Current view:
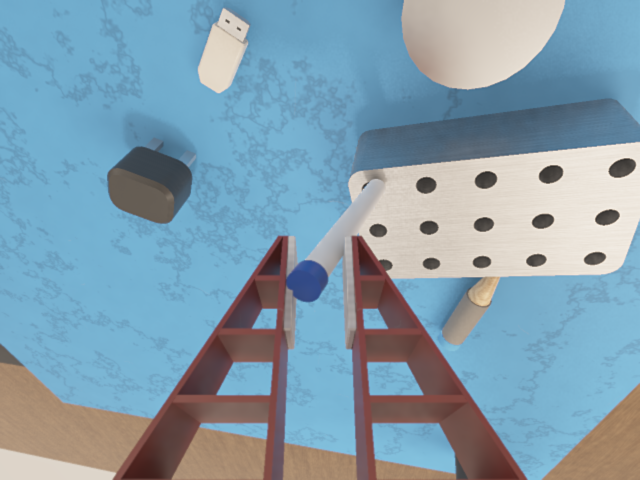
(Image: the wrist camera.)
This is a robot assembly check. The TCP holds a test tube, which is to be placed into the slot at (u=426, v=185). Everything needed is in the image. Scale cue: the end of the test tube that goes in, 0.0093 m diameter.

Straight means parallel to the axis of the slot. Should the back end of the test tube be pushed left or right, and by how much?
Right, 10°

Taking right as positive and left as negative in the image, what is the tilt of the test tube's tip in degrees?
10°

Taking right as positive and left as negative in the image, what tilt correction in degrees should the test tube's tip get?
-10°

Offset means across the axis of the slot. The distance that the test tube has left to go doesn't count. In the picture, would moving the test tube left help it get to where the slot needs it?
No

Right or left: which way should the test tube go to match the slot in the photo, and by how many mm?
Right, 23.2 mm

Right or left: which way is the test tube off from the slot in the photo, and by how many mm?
Left, 23.2 mm

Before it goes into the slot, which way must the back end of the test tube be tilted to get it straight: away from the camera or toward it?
The back end must be tilted 15° away from the camera.

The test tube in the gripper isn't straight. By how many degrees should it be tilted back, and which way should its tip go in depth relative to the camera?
15°, tip toward the camera

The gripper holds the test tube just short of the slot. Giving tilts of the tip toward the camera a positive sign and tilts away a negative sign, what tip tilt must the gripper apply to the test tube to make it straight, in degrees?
+15°
